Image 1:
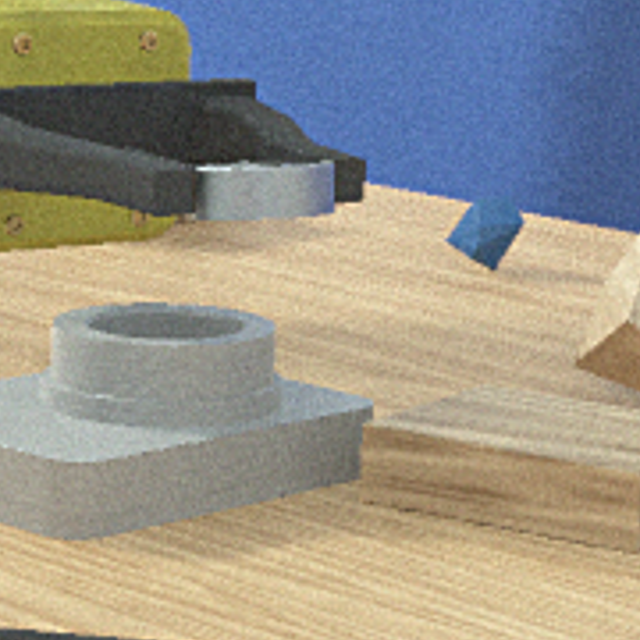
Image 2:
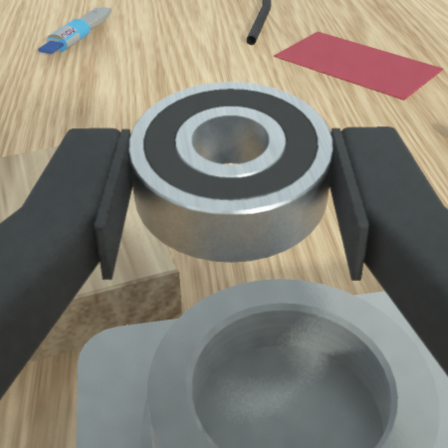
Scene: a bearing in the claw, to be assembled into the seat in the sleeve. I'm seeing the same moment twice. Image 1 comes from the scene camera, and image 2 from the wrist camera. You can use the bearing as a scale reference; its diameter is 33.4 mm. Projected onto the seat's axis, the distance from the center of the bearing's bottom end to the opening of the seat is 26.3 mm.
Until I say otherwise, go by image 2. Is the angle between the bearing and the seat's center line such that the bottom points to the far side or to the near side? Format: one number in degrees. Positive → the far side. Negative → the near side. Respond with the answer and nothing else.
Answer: 7
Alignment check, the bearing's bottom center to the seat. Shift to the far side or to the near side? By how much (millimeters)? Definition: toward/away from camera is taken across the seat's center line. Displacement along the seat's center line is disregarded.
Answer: near side, 19 mm
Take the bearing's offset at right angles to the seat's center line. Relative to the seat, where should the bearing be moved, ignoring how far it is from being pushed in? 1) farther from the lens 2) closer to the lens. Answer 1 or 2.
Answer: 2
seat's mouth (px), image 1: (165, 323)
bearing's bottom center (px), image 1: (257, 215)
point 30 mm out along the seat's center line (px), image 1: (169, 188)
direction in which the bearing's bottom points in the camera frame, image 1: [0.03, 1.00, 0.04]
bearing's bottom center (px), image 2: (230, 187)
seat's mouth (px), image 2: (290, 380)
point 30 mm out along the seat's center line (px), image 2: (299, 247)
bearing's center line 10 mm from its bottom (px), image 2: (230, 143)
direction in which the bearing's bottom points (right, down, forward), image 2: [0.03, 0.76, 0.65]
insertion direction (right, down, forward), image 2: [0.02, 0.84, 0.55]
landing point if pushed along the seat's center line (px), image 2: (231, 296)
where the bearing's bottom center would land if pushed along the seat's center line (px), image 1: (253, 335)
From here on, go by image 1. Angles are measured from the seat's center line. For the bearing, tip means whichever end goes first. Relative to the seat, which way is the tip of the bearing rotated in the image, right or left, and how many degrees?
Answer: Right, 4 degrees
